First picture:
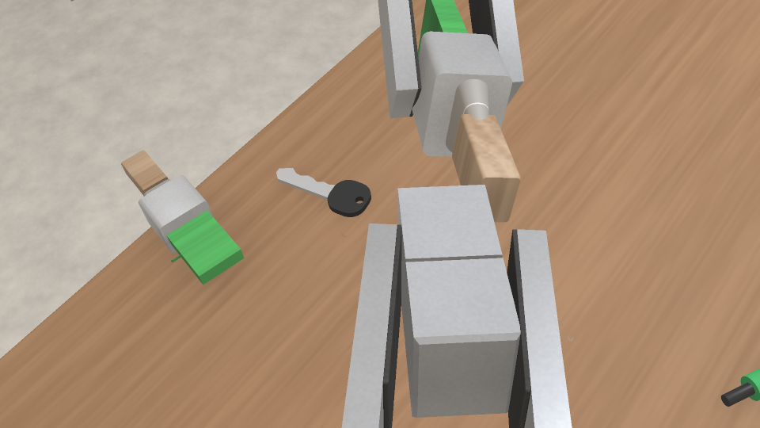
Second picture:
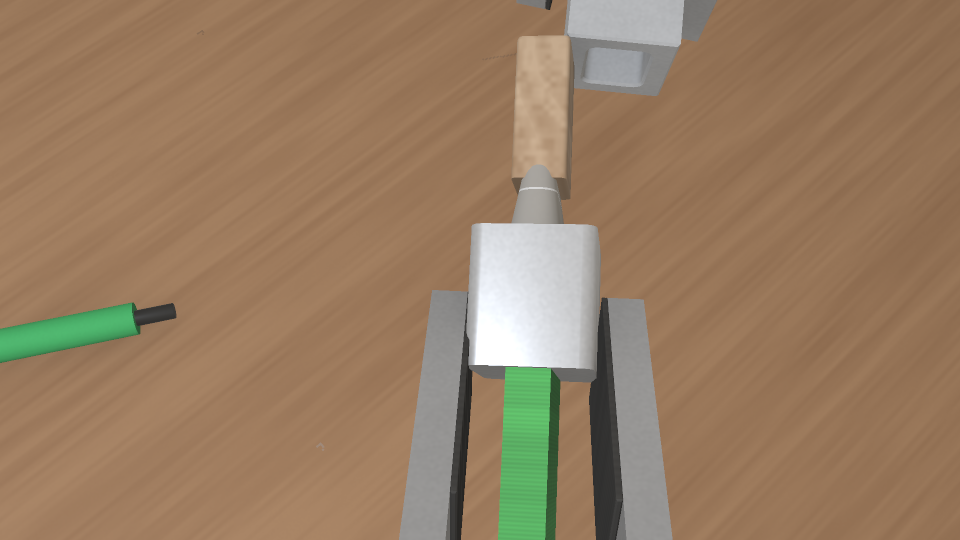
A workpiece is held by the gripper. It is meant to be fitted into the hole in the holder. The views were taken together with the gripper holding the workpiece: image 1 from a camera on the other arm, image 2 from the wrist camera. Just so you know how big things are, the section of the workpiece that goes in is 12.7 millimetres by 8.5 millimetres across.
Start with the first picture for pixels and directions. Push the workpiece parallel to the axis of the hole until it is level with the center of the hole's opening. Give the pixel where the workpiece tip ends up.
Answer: [496, 202]
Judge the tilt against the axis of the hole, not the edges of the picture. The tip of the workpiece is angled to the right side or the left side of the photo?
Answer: It is angled to the right side.
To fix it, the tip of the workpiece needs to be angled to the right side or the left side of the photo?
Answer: It needs to be angled to the left side.
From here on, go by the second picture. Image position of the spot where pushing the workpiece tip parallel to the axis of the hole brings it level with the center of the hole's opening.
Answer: [547, 47]
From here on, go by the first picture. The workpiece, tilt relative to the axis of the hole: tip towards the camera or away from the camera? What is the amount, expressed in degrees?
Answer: away, 1 deg
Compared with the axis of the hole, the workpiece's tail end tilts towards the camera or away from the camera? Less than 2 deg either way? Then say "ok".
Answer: ok
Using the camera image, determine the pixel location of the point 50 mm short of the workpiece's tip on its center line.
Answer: [452, 79]
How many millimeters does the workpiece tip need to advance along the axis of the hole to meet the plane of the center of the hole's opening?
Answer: 1 mm
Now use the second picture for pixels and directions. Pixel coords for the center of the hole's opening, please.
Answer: [615, 68]
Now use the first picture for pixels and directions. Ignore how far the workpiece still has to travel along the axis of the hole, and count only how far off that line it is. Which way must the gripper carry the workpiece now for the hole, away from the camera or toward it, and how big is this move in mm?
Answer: Away from the camera, 3 mm.
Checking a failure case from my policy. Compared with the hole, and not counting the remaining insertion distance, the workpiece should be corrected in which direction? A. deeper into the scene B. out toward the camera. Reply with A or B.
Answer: A
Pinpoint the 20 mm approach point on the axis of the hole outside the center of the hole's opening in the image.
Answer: [430, 169]
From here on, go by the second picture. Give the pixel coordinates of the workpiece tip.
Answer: [546, 51]
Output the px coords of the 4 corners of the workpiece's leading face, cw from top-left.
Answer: [518, 36], [569, 35], [573, 65], [525, 66]
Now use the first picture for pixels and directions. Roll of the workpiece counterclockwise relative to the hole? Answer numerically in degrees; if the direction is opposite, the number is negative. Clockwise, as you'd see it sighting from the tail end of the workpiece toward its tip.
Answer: 7
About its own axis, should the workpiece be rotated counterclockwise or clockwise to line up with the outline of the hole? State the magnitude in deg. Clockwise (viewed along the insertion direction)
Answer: clockwise, 7 deg
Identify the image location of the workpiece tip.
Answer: [496, 200]
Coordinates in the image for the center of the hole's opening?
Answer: [439, 225]
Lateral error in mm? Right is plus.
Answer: 13 mm
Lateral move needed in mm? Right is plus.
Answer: -13 mm
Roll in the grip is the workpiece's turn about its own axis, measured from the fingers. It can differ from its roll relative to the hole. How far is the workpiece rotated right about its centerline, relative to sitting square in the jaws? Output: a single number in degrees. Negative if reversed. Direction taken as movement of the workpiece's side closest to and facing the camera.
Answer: 7
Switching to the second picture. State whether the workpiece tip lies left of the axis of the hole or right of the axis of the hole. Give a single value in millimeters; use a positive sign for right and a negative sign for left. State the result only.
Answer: -12
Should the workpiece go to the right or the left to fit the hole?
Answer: It should go to the right.
